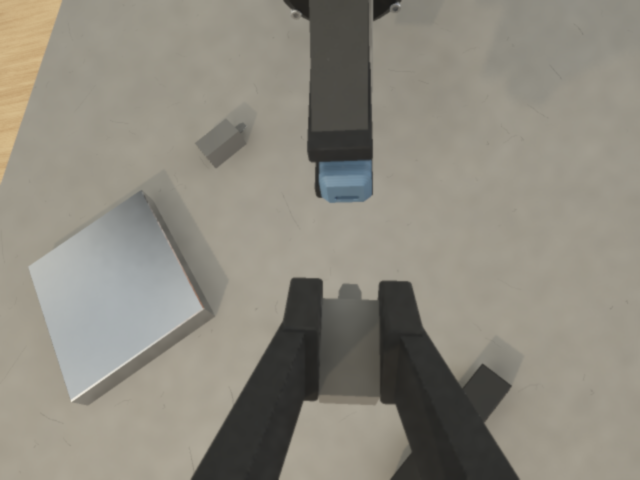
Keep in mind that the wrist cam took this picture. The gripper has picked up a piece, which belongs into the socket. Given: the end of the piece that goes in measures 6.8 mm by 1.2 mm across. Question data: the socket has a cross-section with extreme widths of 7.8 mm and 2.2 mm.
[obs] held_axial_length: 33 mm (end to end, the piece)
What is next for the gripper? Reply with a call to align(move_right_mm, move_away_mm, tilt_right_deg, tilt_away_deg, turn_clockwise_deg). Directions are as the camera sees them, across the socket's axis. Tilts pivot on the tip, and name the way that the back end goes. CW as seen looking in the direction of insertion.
align(-0.9, -1.6, 1, 0, -5)
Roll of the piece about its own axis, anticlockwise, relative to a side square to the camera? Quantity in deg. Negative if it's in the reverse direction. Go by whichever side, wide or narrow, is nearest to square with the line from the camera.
-2
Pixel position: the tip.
(350, 284)
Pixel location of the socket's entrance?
(347, 198)
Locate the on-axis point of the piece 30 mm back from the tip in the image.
(348, 387)
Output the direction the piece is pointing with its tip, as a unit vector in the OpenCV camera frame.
[0.04, -0.89, 0.45]
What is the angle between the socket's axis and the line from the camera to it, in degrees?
59°
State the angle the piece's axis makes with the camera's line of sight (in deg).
69°
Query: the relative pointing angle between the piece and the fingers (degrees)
39°
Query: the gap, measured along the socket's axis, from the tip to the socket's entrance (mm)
29.0 mm
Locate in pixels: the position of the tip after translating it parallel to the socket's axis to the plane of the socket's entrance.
(349, 200)
